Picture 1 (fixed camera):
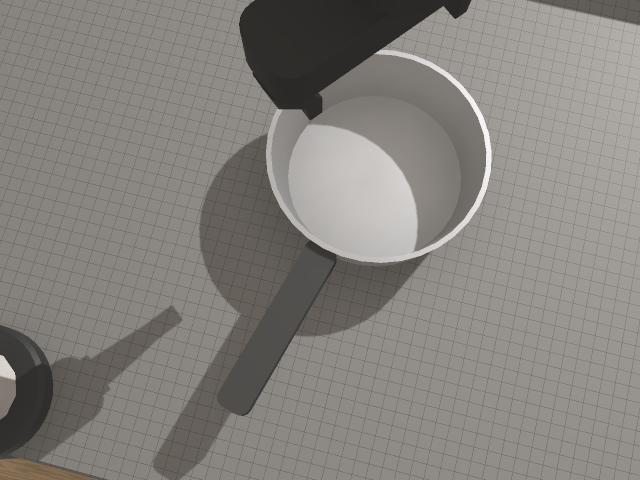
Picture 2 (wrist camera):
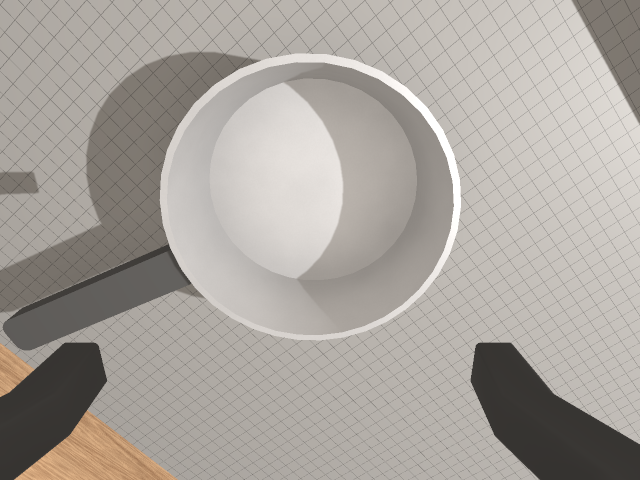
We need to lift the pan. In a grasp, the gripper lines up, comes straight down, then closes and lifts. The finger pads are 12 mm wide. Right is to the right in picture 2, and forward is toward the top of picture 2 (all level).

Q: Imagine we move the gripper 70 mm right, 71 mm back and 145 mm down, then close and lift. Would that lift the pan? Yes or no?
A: No

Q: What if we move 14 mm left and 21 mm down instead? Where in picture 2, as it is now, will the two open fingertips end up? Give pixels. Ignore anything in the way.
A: [87, 313] and [396, 313]

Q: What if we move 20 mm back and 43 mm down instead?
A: [173, 328] and [426, 328]

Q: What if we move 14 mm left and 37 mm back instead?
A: [77, 477] and [401, 479]
